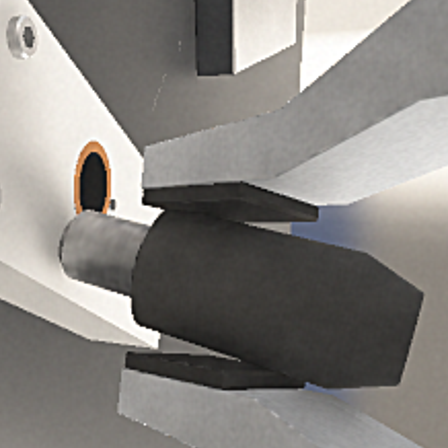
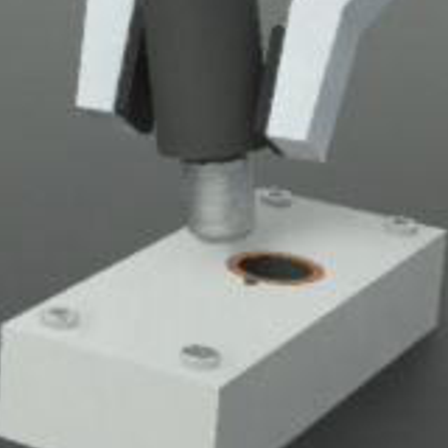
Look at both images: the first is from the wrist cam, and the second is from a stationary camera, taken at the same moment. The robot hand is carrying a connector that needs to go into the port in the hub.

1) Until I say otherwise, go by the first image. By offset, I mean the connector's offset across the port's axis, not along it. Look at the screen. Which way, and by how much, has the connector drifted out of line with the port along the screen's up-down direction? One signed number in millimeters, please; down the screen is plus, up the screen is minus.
+8.6 mm
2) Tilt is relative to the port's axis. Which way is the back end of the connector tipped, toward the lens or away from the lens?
Toward the lens
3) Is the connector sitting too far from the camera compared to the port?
No
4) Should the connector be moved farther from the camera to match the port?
Yes
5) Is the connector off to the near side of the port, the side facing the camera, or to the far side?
near
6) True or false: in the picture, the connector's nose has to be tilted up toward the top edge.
False
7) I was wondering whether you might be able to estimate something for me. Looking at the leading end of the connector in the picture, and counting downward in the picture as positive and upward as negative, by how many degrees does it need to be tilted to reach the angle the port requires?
+10°
